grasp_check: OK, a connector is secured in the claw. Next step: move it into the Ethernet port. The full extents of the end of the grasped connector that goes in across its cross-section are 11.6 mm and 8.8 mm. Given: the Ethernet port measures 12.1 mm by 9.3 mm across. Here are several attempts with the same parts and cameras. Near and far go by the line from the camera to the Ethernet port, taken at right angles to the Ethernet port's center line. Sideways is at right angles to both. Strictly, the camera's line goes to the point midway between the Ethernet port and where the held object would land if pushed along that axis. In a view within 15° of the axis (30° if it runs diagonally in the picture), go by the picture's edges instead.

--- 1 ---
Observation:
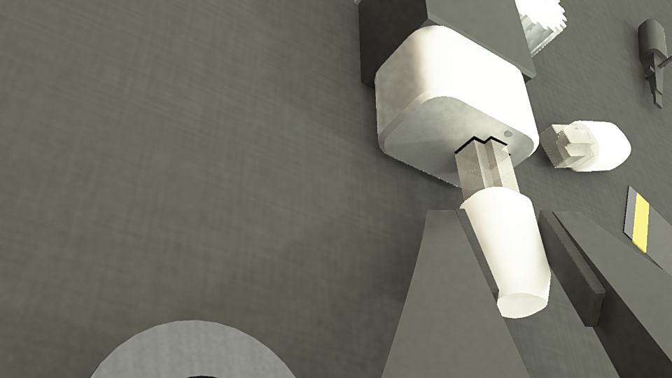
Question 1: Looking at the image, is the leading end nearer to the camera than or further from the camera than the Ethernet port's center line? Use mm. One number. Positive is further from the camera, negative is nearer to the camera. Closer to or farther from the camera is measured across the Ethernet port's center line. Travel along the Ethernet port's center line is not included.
-0.1
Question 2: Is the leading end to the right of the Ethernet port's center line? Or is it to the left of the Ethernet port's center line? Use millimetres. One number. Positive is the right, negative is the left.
-0.1
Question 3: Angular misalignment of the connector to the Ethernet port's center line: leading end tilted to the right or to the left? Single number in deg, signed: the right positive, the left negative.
-2
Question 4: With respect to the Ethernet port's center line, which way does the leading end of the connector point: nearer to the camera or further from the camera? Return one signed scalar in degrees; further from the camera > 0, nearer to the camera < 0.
-2
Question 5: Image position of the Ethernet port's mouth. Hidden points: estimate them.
(482, 153)
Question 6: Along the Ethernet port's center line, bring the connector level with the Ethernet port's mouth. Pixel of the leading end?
(482, 153)

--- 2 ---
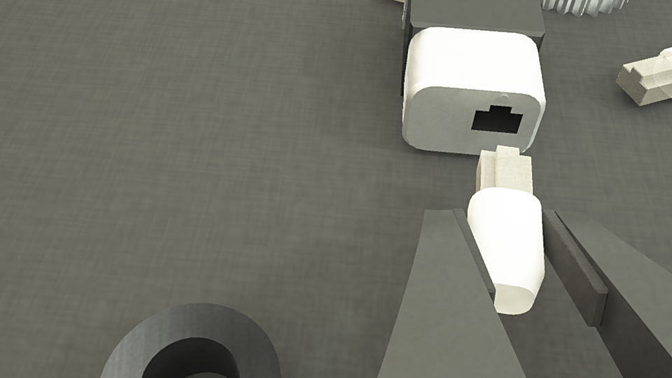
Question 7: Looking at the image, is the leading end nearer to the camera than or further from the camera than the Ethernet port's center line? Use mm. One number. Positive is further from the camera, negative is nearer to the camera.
-2.1
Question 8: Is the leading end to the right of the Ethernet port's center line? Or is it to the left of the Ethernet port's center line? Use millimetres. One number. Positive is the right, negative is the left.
+0.8
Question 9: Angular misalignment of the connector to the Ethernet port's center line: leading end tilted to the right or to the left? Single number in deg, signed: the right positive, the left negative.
+3
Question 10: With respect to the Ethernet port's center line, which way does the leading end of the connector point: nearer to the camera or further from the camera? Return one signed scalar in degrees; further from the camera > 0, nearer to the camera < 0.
+4
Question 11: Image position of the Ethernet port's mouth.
(496, 122)
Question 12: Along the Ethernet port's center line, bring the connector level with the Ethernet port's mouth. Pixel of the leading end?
(499, 115)

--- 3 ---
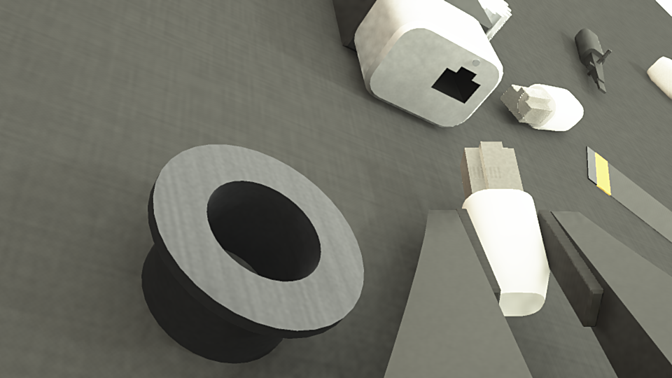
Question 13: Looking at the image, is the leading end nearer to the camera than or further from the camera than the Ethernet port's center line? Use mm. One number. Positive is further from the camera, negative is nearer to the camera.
-0.1
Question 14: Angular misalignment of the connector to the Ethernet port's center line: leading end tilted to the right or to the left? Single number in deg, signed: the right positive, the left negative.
+9
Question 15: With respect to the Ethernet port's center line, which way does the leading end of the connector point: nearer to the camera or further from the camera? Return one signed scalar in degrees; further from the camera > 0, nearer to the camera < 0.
-5
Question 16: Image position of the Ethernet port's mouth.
(455, 86)
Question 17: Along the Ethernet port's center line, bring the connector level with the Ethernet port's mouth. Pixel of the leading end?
(455, 85)

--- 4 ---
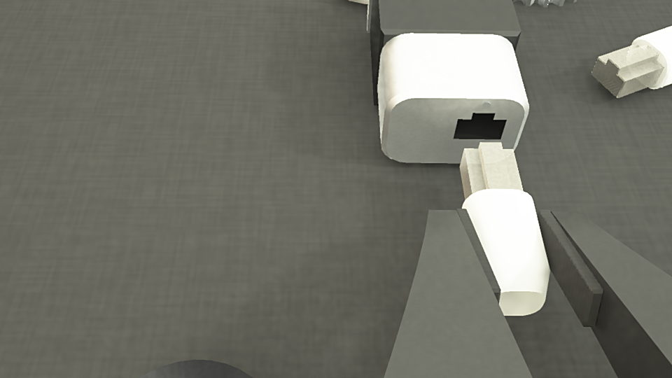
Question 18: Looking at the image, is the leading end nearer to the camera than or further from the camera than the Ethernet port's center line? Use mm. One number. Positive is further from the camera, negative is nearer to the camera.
+0.1
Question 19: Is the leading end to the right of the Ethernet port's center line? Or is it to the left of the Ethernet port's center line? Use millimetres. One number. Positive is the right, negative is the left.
+0.2
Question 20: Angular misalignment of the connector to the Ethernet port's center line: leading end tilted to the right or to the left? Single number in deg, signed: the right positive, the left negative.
0
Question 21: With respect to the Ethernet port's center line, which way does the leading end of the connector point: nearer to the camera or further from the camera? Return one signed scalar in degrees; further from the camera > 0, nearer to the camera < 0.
0
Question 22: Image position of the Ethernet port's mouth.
(479, 129)
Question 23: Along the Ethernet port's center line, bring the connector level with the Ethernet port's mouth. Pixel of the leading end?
(480, 129)

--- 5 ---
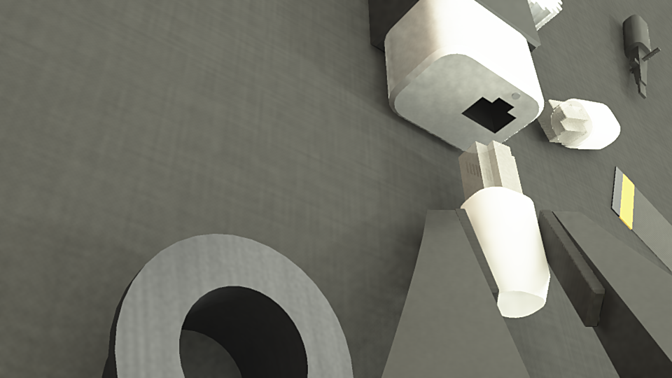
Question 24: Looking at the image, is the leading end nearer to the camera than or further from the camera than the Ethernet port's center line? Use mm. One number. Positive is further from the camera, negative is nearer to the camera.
+2.8
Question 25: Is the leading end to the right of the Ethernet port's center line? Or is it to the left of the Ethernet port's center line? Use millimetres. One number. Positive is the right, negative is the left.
-2.5
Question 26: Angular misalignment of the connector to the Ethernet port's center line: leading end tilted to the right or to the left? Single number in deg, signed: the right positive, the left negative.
0
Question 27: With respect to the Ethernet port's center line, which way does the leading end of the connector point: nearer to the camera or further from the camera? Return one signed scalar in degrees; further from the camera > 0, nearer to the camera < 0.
0
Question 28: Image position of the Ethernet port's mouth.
(488, 115)
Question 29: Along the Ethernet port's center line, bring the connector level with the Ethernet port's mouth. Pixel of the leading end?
(480, 125)

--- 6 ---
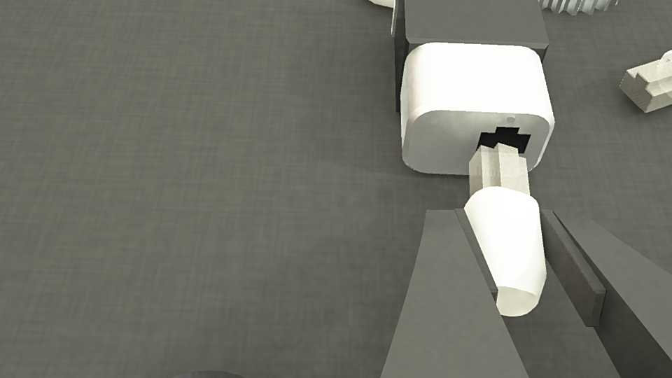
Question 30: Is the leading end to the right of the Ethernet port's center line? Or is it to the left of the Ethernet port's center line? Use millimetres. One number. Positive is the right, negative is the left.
-2.0
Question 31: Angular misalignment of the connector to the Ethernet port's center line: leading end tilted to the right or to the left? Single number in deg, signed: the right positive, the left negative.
+3
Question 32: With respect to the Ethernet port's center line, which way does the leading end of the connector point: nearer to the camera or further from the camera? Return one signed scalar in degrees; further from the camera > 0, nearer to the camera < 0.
+4
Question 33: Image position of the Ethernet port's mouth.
(502, 143)
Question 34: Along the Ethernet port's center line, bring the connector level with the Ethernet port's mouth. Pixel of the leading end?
(494, 143)
